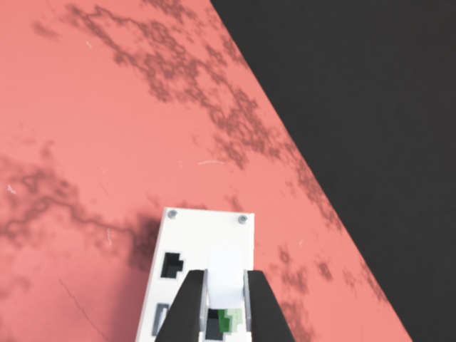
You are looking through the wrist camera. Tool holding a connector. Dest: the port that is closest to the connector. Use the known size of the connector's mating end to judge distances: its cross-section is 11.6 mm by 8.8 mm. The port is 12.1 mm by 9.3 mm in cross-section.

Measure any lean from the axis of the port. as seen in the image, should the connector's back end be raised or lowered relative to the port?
it should be lowered.

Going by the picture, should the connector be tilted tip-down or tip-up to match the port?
tip-up

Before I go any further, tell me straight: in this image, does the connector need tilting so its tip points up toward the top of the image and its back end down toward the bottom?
Yes

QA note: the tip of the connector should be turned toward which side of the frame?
Left

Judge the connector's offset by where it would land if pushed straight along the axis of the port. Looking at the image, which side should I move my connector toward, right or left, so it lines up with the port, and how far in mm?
Left, 5.3 mm

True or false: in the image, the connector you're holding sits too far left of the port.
False

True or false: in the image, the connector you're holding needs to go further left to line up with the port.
True

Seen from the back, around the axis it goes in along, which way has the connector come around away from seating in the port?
Counterclockwise
